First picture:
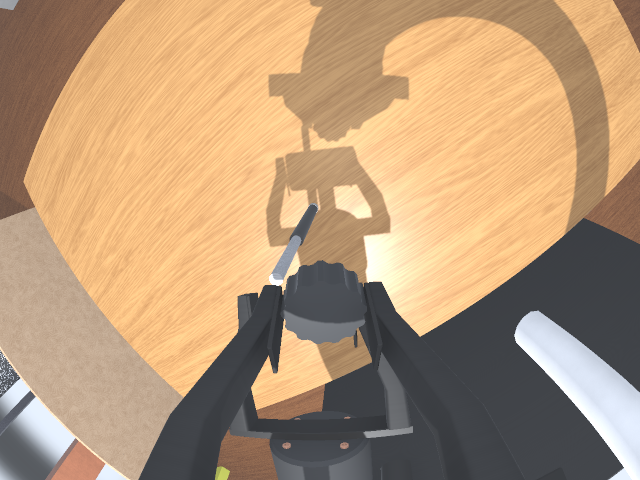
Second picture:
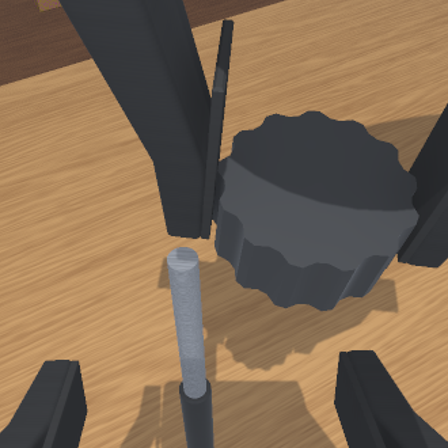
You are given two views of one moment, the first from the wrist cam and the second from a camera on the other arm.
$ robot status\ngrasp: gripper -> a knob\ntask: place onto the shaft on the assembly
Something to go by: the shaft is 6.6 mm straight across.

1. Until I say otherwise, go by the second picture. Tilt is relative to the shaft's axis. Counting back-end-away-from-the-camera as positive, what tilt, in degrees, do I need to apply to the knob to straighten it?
9.4 degrees
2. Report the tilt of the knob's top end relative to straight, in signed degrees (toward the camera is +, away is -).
+9.4°
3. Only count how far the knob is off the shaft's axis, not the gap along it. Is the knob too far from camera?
No
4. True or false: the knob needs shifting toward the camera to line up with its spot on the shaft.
False
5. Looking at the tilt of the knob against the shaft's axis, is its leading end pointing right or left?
Left
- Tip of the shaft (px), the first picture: (275, 279)
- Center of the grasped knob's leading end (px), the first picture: (323, 293)
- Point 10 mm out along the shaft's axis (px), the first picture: (270, 289)
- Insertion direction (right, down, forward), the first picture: [0.09, -0.32, 0.94]
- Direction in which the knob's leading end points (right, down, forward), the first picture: [-0.01, -0.47, 0.88]
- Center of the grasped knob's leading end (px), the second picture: (301, 230)
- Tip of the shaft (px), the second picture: (182, 258)
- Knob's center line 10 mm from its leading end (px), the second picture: (313, 197)
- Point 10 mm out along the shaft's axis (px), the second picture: (179, 224)
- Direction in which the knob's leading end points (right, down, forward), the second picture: [-0.05, 0.50, 0.86]
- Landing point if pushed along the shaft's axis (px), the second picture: (295, 268)
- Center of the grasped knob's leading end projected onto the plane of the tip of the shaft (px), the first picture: (325, 281)
